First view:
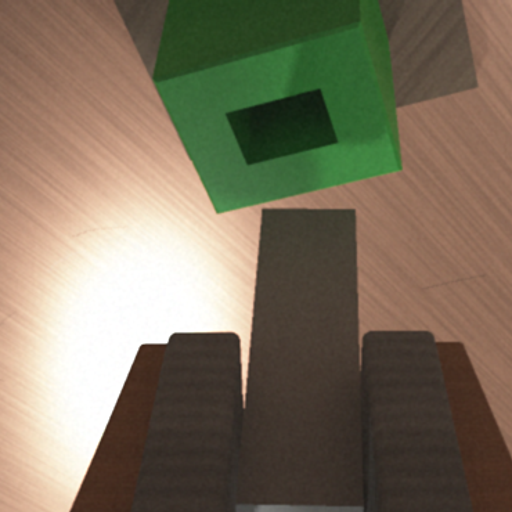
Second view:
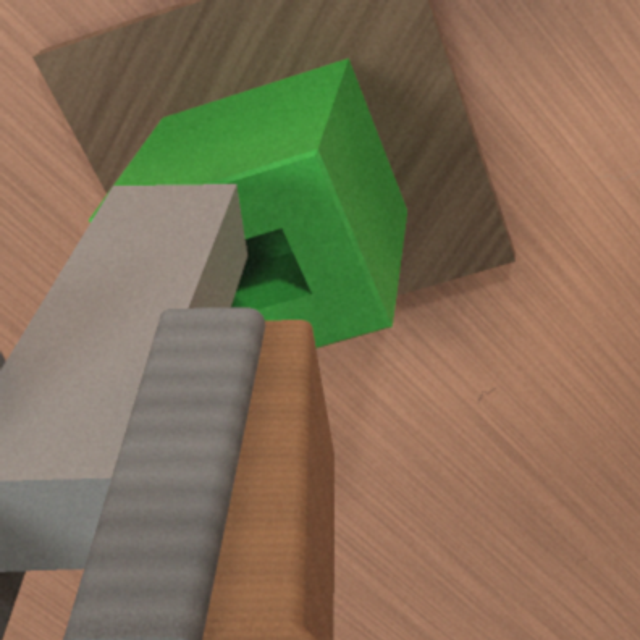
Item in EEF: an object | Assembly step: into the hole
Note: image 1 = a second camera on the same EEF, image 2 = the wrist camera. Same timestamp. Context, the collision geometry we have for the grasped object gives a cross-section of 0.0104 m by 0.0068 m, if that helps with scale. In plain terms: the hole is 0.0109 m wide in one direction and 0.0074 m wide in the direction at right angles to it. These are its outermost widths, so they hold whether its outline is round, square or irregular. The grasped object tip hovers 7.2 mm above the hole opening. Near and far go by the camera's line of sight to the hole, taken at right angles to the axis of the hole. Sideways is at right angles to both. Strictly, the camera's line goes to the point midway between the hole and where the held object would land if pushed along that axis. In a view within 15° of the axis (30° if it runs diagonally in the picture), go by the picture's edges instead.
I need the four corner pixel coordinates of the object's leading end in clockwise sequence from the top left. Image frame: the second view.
[113, 186], [236, 184], [247, 255], [128, 257]
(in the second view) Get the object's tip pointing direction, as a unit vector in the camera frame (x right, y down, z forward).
[-0.05, -0.57, 0.82]
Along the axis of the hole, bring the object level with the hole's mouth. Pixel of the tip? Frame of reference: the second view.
[199, 189]
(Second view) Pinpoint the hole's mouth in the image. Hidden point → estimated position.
[244, 277]
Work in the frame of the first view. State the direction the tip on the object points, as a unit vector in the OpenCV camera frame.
[0.02, -0.70, 0.71]
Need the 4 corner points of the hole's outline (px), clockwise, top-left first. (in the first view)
[224, 113], [320, 88], [338, 143], [247, 165]
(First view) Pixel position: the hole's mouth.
[282, 128]
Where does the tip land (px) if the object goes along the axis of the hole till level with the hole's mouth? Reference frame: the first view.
[308, 193]
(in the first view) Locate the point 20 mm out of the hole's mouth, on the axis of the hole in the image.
[277, 247]
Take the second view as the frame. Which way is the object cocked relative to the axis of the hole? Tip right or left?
Left
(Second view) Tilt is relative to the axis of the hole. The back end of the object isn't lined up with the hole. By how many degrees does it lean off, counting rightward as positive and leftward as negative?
+2°
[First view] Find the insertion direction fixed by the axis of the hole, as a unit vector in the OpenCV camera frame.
[0.01, -0.73, 0.69]
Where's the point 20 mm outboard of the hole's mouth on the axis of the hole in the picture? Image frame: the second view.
[201, 388]
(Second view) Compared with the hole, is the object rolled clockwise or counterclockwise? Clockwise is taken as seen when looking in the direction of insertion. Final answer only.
Clockwise
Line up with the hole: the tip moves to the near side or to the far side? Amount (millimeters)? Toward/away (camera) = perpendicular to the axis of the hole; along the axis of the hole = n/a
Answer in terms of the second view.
Far side, 6.4 mm
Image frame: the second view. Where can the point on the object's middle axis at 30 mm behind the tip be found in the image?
[87, 427]
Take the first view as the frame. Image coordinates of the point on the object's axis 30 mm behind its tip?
[302, 440]
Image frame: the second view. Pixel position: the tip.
[181, 221]
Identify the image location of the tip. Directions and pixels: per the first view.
[308, 232]
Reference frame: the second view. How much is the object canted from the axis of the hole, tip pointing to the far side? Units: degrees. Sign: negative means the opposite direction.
-1
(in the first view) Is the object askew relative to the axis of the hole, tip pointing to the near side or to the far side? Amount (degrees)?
Far side, 2 deg
